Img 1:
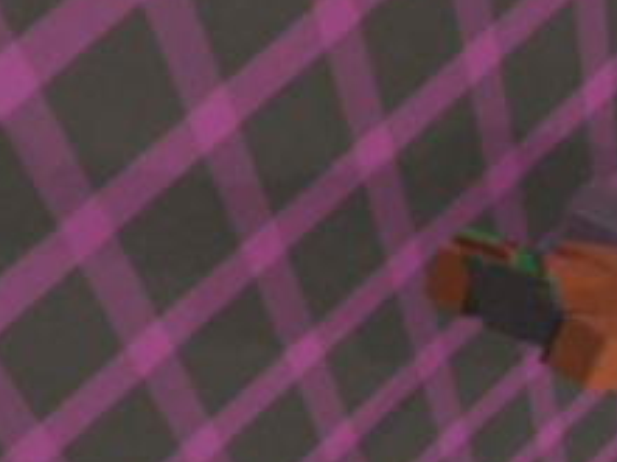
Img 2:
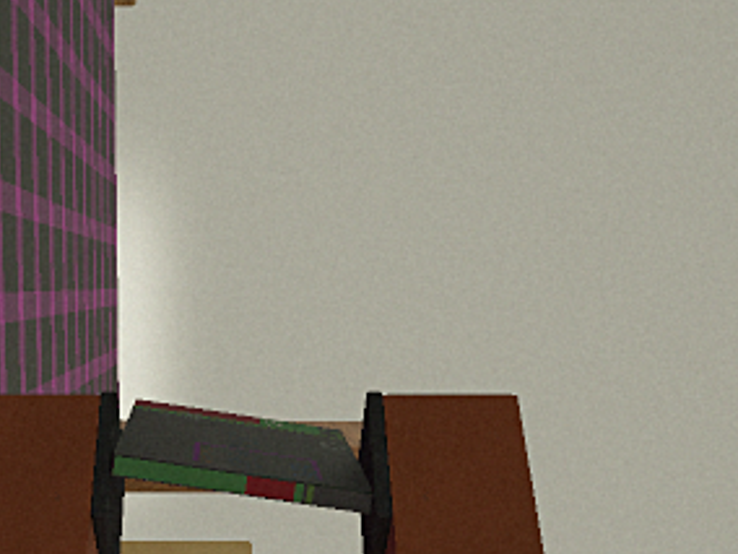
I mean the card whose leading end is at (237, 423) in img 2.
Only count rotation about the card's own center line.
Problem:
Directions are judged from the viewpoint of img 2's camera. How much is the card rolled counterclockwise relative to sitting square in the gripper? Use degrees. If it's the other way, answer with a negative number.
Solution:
-9
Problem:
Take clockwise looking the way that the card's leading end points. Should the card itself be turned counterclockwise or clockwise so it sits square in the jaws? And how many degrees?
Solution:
counterclockwise, 9°
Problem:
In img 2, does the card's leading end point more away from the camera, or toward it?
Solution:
away
